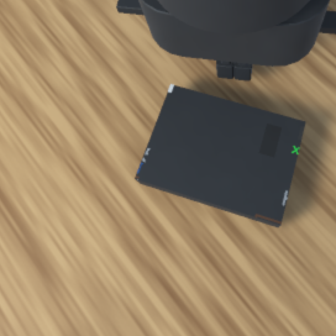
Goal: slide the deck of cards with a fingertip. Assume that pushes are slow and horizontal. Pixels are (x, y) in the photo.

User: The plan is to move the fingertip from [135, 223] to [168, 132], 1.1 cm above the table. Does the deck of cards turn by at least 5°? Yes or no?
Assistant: Yes
